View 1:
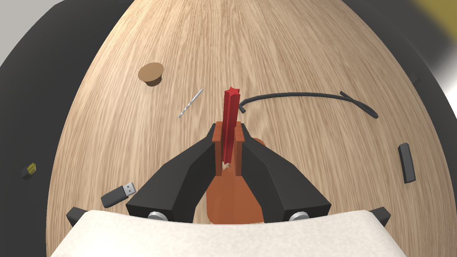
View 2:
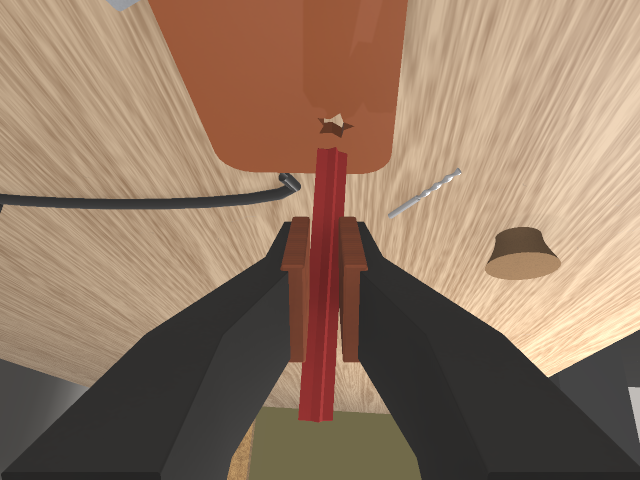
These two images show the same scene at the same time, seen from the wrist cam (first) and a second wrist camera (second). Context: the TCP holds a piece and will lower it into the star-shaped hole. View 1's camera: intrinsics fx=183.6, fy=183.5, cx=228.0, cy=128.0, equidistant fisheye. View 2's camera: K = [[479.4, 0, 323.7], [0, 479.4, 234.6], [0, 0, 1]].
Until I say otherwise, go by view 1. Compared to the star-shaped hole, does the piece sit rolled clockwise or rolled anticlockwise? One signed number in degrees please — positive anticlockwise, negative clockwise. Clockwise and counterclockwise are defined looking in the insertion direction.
-4
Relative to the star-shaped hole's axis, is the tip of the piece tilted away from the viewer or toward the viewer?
toward
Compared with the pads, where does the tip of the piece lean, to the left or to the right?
left
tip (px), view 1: (226, 160)
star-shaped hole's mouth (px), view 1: (225, 164)
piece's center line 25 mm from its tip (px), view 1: (227, 143)
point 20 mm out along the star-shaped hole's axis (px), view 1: (226, 156)
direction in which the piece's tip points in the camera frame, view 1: [-0.06, 0.66, 0.75]
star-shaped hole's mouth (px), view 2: (334, 126)
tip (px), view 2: (330, 152)
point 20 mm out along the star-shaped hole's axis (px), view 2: (330, 182)
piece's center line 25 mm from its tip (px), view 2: (325, 235)
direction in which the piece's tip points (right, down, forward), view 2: [0.06, -0.97, 0.23]
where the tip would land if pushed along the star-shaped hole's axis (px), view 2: (332, 126)
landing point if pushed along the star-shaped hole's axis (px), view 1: (225, 163)
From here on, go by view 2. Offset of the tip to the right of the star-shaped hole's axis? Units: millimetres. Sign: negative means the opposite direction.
0
